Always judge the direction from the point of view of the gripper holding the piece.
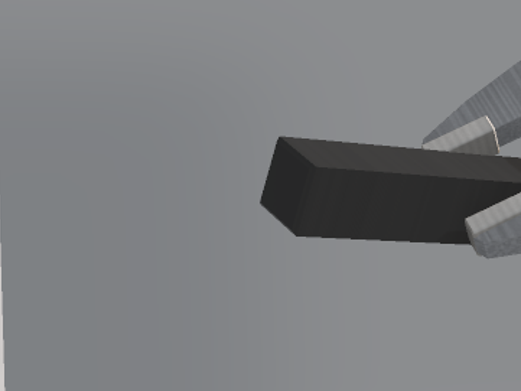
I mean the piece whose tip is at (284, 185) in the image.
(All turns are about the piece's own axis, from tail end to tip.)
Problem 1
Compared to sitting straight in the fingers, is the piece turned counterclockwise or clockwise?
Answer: Clockwise
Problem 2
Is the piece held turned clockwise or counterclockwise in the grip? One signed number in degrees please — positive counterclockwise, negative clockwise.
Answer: -19.5
